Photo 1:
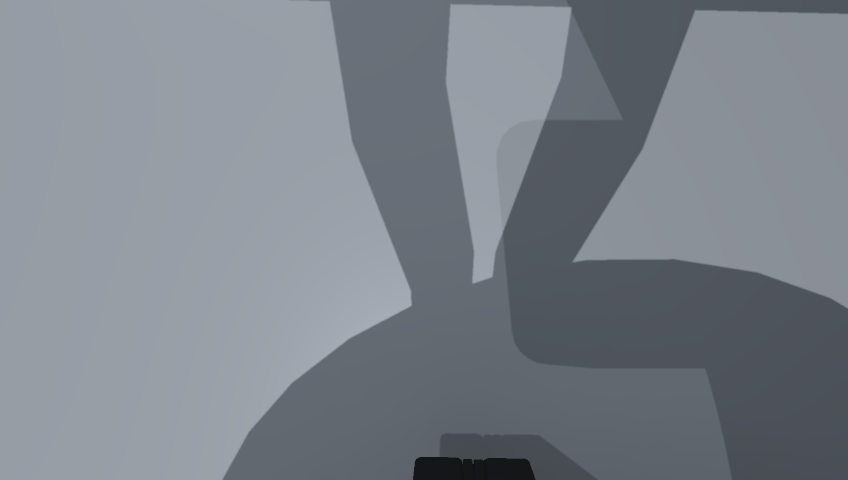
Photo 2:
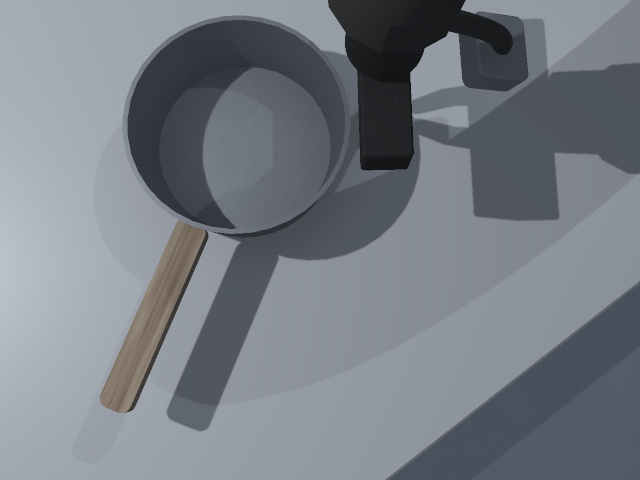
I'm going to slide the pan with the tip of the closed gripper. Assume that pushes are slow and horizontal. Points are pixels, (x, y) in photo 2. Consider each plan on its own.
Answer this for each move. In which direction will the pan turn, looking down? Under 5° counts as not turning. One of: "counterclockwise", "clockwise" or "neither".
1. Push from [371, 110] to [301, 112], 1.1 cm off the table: counterclockwise
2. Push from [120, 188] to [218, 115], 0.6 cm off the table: clockwise
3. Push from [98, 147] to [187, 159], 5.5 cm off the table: counterclockwise
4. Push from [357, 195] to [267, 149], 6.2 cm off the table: neither
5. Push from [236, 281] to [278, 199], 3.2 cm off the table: counterclockwise
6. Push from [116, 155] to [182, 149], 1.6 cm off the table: neither
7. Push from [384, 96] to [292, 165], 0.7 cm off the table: clockwise
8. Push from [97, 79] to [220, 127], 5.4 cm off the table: neither
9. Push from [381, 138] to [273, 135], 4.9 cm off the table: neither
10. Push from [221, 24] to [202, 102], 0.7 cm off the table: counterclockwise
